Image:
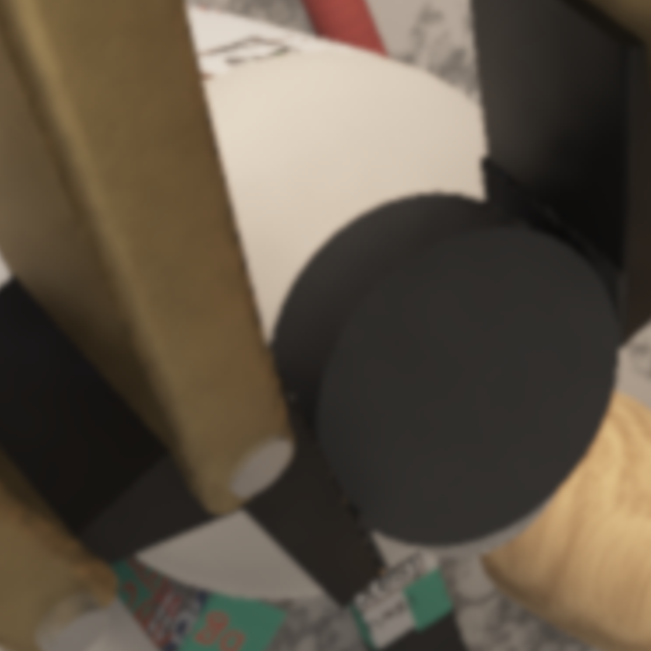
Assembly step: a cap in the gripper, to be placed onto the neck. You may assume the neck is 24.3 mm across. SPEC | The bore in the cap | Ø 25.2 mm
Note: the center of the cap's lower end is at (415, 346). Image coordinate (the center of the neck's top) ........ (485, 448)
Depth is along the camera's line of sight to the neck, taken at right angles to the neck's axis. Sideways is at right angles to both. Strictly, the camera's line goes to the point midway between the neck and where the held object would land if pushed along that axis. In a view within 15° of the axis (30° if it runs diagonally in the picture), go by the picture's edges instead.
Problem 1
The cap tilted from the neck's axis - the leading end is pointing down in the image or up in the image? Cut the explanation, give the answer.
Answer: Up
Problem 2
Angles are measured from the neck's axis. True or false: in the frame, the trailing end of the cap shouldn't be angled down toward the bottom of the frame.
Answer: True
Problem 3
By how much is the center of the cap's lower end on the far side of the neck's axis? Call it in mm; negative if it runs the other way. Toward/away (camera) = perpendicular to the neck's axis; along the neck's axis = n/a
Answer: -15.3
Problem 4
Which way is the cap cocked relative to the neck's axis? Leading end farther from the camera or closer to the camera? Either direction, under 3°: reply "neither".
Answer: neither
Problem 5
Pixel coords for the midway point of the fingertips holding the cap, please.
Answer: (441, 397)
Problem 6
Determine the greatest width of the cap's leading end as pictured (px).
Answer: 321 px
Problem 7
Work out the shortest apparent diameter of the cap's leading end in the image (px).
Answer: 262 px
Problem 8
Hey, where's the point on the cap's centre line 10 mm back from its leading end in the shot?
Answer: (469, 388)
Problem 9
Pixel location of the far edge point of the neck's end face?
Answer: (558, 492)
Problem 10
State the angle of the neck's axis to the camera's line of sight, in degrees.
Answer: 41°
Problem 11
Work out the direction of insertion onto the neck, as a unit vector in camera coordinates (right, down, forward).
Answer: [-0.60, -0.33, 0.73]
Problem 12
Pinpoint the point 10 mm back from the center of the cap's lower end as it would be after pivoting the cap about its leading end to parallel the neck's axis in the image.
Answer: (476, 382)
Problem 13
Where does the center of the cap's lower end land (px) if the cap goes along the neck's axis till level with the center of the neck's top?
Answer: (404, 339)
